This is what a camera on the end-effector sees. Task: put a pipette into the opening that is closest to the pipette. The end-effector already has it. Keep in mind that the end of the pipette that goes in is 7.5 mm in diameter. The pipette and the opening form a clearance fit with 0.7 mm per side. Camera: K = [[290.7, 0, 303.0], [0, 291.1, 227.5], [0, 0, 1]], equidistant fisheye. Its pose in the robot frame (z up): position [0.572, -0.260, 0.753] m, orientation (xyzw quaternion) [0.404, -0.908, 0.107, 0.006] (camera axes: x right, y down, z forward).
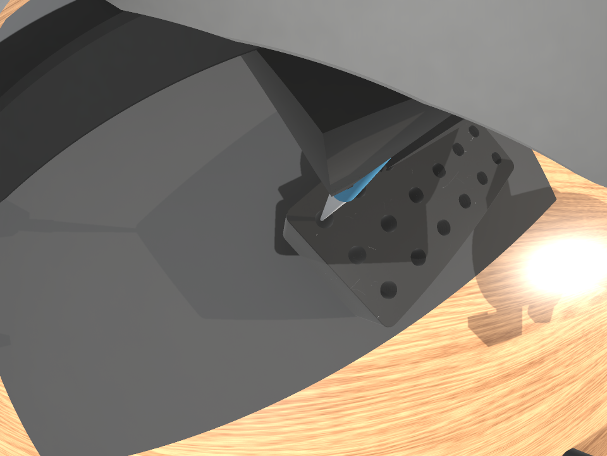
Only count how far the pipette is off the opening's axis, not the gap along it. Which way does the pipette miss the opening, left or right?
left
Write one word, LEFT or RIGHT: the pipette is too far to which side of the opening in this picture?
LEFT
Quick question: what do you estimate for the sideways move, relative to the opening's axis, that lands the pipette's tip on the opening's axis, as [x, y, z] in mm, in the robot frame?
[-0.7, -1.1, 0.0]
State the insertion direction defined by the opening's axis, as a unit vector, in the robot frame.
[0.00, 0.00, -1.00]
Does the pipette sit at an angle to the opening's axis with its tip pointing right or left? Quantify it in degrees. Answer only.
0°
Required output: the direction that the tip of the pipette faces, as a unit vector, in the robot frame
[0.00, 0.00, -1.00]
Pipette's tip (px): (321, 219)
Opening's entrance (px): (324, 219)
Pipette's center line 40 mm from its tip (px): (340, 193)
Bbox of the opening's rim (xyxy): [315, 209, 333, 228]
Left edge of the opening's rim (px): (315, 218)
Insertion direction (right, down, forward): [-0.10, 0.19, 0.98]
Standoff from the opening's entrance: 0.1 mm
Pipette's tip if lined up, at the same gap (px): (324, 219)
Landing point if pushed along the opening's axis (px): (321, 219)
